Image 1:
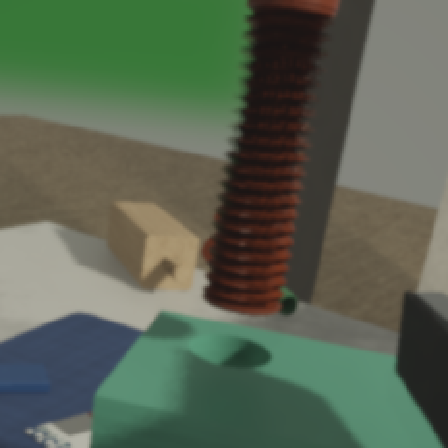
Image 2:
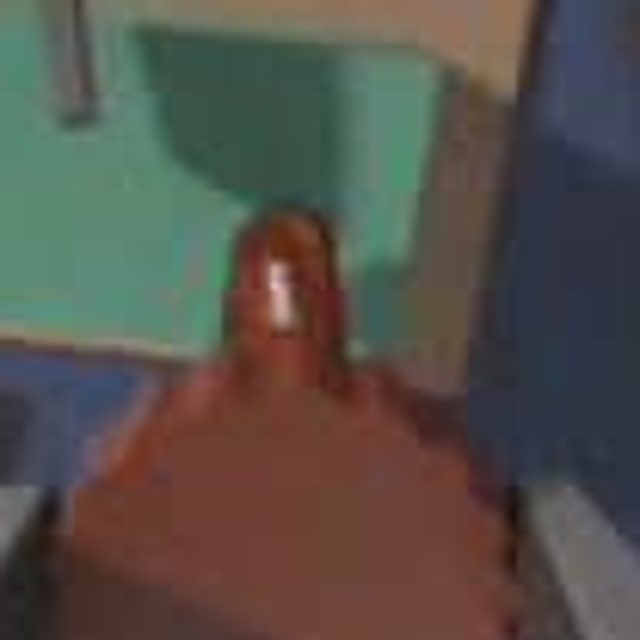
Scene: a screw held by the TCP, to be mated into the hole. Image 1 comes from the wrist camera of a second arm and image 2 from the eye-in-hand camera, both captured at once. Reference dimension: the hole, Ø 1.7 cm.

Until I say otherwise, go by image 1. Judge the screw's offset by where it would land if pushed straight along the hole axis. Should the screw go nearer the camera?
No

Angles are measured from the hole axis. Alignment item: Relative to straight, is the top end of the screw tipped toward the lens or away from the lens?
The top end is tipped 4° away from the lens.
